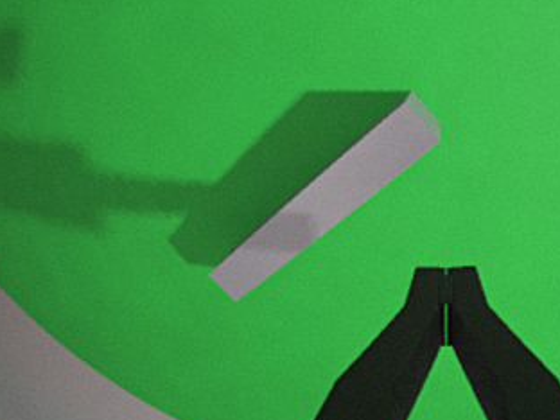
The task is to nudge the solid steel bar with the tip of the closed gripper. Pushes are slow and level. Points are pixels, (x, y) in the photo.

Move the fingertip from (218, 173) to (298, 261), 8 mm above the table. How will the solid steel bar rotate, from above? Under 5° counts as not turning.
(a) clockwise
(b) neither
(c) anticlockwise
c
